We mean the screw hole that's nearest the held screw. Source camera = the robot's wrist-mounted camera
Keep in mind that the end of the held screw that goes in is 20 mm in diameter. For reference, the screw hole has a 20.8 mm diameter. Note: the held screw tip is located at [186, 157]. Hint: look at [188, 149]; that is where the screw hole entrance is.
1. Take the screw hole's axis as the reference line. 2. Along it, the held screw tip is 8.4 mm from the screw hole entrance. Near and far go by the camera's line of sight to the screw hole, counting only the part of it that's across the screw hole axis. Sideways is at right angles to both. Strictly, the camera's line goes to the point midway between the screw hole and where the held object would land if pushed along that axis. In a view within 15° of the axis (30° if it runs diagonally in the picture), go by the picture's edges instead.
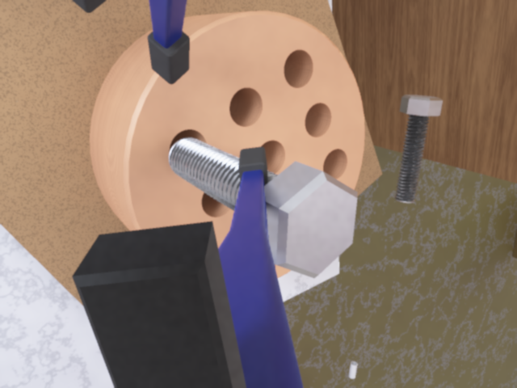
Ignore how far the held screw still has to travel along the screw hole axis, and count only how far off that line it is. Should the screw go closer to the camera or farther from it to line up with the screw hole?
Farther
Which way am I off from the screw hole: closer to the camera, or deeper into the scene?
Closer to the camera.
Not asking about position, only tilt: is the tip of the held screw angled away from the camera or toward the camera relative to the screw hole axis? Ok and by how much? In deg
0°
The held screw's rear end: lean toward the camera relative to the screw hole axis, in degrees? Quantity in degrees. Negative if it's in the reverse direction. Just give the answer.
0
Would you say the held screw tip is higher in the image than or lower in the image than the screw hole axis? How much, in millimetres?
Lower, 3.7 mm
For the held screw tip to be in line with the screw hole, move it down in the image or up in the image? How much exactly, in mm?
Up, 3.7 mm
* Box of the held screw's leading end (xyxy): [169, 138, 203, 175]
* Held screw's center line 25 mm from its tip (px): [210, 169]
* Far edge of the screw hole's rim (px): [204, 157]
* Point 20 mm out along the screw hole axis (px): [206, 158]
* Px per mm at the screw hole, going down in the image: 2.0
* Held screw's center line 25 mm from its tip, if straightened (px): [210, 169]
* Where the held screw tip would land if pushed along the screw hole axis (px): [179, 153]
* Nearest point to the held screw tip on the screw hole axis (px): [195, 153]
